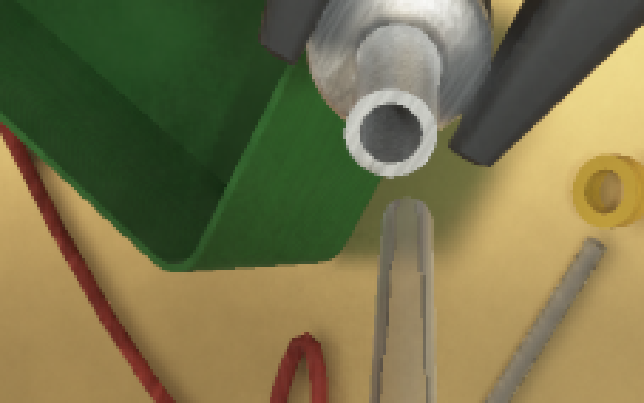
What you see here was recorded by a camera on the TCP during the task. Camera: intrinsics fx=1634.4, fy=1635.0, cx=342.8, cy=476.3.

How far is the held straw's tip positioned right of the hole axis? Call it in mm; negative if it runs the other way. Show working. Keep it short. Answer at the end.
Tip at [407, 222], hole at [390, 133]
Gap along the axis ≈ 40.7 mm
Pushed straight in, it lands at [415, 109]
Its miss has a component of 22.2 px right
Scale that way ≈ 6.54 px/mm
Offset = 22.2 / 6.54 = 3.4 mm
Final answer: 3.4
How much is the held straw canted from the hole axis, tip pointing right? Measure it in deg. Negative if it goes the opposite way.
-1
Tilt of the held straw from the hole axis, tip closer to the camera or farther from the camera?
Farther
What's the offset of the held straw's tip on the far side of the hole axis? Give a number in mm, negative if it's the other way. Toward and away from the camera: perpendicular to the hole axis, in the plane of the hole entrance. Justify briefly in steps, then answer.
Tip at [407, 222], hole at [390, 133]
Gap along the axis ≈ 40.7 mm
Pushed straight in, it lands at [415, 109]
Its miss has a component of 25.8 px closer to the camera
Scale that way ≈ 6.24 px/mm
Offset = 25.8 / 6.24 = 4.1 mm
Final answer: -4.1
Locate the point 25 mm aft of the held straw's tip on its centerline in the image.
[405, 283]
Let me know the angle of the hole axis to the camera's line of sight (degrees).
22
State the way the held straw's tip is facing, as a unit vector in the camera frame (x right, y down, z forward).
[0.04, -0.43, 0.90]
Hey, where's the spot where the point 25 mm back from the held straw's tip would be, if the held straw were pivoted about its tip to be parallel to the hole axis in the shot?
[400, 310]
